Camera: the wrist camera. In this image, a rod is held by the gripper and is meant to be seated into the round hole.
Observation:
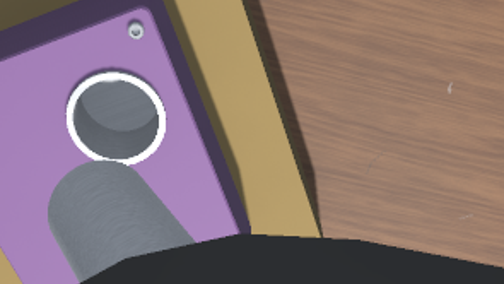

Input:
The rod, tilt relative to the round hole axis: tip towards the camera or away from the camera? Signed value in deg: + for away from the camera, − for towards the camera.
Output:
+10
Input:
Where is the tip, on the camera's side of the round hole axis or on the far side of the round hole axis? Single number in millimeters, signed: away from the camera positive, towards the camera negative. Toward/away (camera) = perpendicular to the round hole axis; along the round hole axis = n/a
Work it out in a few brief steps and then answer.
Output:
Tip at (99, 210), round hole at (116, 120)
Gap along the axis ≈ 59.5 mm
Pushed straight in, it lands at (119, 100)
Its miss has a component of 20.2 px towards the camera
Scale that way ≈ 3.26 px/mm
Offset = 20.2 / 3.26 = 6.2 mm
Answer: -6.2
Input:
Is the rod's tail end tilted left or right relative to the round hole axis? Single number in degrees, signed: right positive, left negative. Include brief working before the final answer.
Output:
Tip at (99, 210)
20 mm back along its center line: (126, 249)
If it were straight, that would be at (91, 259)
The difference has a component of 33.2 px right
At about 4.75 px/mm, that's 33.2 / 4.75 = 7.0 mm
Its tail end leans asin(7.0 / 20) = 20° that way, so its tip points left
Answer: +20
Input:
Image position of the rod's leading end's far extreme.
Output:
(94, 257)
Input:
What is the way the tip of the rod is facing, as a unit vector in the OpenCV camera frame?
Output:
[-0.38, -0.52, 0.76]
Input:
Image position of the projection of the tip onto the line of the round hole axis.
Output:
(96, 232)
